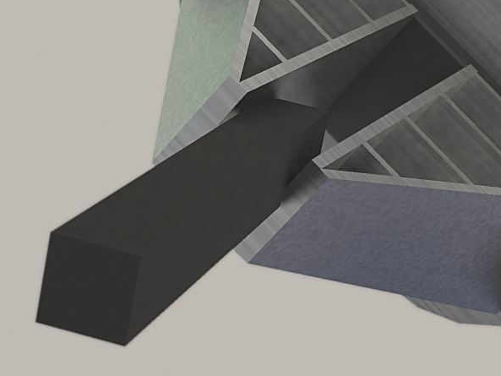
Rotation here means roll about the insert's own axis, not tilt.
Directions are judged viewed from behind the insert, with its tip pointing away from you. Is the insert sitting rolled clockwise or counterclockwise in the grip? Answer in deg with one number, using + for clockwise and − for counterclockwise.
+32
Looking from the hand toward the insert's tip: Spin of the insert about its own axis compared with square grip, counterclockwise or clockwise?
clockwise
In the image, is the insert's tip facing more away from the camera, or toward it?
toward
